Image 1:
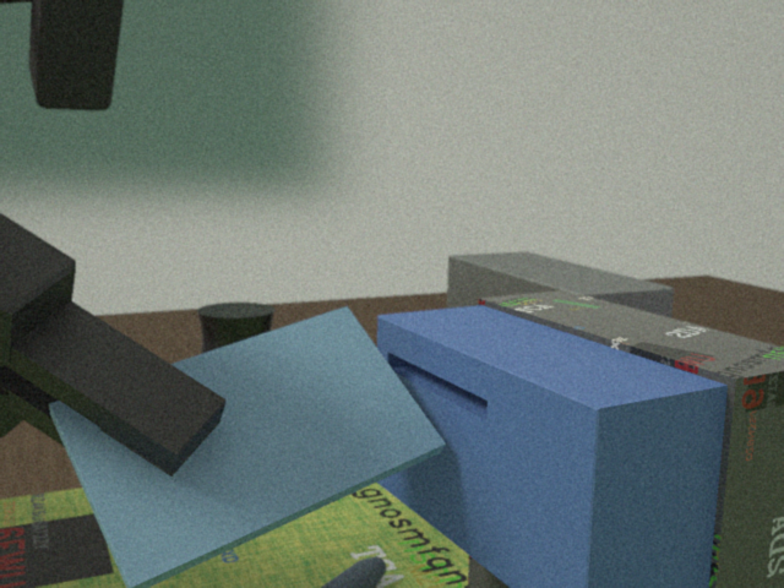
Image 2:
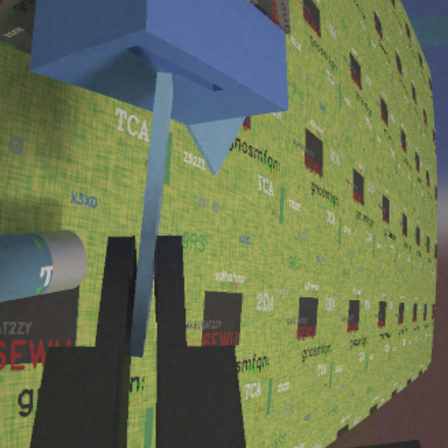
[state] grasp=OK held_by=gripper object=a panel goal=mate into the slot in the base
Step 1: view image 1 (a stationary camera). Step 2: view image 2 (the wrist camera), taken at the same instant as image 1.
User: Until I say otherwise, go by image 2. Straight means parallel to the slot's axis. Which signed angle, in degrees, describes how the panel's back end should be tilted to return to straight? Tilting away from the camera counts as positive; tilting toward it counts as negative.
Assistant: -11°
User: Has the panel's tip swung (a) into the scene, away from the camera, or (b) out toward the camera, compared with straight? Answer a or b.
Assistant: b
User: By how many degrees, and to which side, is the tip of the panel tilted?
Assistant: 5° to the right
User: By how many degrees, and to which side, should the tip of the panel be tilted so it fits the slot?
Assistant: 5° to the left
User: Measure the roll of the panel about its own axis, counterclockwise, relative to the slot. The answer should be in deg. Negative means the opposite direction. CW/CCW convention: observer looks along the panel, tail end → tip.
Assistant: -37
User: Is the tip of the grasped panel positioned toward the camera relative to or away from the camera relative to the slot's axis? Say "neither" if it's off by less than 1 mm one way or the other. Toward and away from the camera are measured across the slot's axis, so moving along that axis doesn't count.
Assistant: Toward
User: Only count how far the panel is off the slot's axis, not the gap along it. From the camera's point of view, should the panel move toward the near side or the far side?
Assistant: Toward the far side.
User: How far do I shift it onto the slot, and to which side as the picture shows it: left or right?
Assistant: 4 mm to the right
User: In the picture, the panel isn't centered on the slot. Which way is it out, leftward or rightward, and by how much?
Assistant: Leftward, 4 mm
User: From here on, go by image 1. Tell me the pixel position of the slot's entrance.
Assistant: [432, 382]
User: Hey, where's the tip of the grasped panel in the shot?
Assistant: [392, 375]
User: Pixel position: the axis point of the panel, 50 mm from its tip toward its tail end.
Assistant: [203, 449]
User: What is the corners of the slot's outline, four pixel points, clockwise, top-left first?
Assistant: [387, 351], [487, 400], [486, 420], [387, 368]
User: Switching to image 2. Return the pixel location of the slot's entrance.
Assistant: [179, 70]
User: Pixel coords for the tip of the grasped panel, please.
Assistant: [166, 84]
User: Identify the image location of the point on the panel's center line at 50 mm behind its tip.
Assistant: [149, 251]
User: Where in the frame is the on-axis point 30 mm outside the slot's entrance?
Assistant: [178, 164]
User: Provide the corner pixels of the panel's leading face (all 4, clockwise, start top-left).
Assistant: [157, 71], [172, 72], [172, 95], [161, 93]
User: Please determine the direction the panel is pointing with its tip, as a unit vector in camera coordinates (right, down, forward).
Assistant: [0.10, -0.98, -0.19]
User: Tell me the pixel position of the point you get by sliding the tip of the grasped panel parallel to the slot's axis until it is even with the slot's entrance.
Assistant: [166, 63]
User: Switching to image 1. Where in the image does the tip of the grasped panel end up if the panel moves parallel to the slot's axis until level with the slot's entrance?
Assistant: [417, 372]
